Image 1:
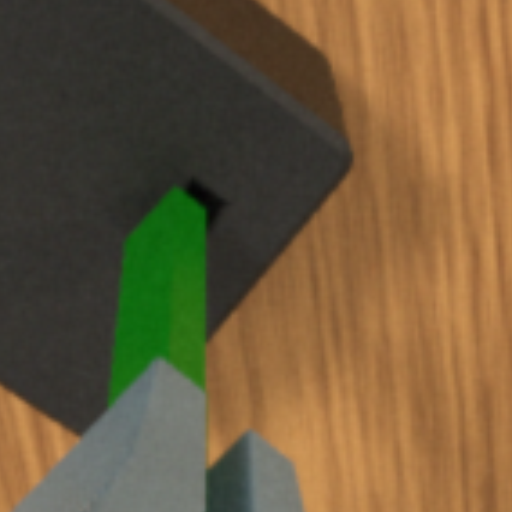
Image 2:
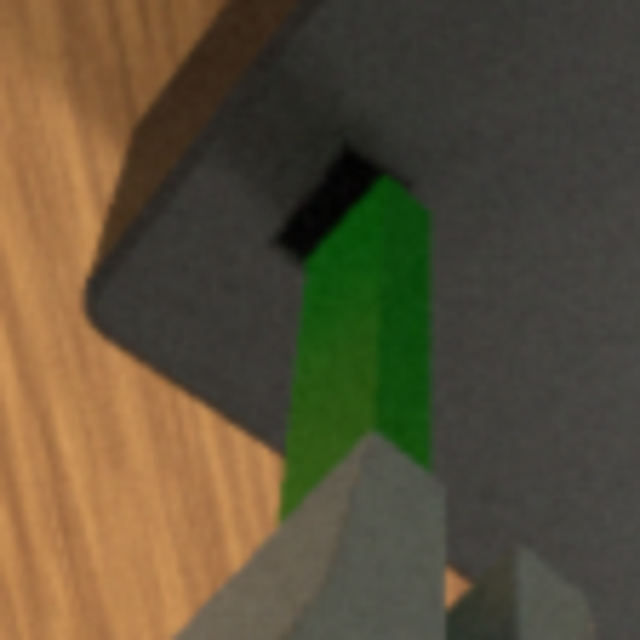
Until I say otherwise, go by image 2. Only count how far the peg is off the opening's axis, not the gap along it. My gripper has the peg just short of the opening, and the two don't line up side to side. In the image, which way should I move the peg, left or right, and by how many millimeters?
Left, 2.6 mm
